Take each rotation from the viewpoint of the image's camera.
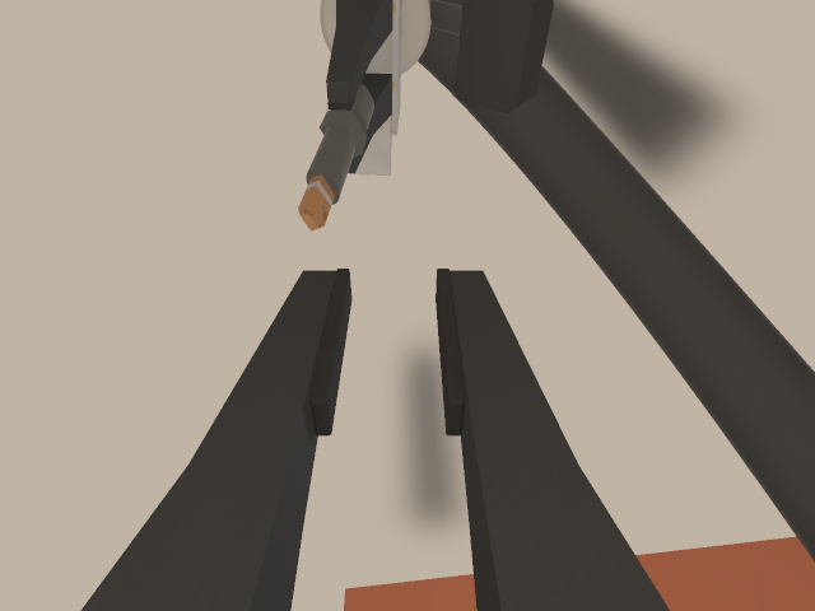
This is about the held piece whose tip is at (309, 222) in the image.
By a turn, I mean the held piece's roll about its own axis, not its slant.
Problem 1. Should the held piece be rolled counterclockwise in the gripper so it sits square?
no
